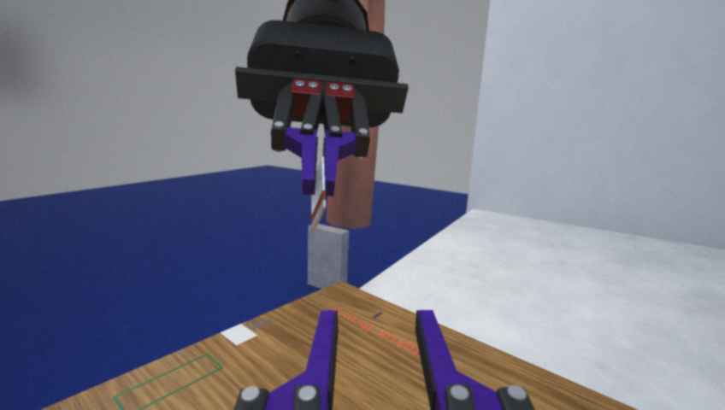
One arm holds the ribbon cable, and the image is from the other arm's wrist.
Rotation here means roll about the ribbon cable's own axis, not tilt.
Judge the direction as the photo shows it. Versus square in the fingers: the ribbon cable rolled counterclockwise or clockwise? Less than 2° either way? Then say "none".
clockwise
